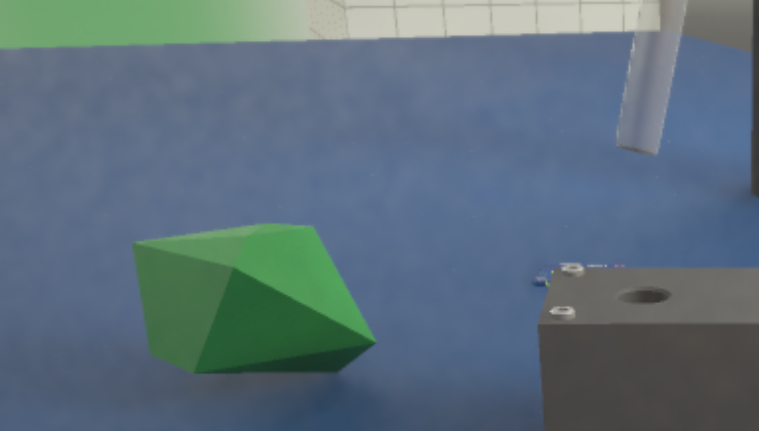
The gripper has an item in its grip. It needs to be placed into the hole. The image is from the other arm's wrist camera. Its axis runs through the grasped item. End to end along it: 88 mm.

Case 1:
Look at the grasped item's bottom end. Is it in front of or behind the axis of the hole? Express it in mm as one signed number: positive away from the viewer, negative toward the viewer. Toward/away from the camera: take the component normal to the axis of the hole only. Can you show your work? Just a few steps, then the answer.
Tip at x=636, y=150, hole at x=643, y=295
Gap along the axis ≈ 36.4 mm
Pushed straight in, it lands at x=640, y=294
Its miss has a component of 1.0 px away from the viewer
Scale that way ≈ 1.18 px/mm
Offset = 1.0 / 1.18 = 0.8 mm
=> +0.8

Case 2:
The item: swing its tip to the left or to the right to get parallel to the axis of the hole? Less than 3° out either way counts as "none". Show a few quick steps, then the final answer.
Tip at x=636, y=150
30 mm back along its center line: x=660, y=21
If it were straight, that would be at x=632, y=18
The difference has a component of 27.6 px to the right
At about 4.29 px/mm, that's 27.6 / 4.29 = 6.4 mm
Its tail end leans asin(6.4 / 30) = 12° that way, so its tip points to the left
=> Right

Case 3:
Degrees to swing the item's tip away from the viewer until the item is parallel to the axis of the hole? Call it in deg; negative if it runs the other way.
+5
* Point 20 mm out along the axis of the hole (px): x=641, y=217
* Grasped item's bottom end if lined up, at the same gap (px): x=639, y=150
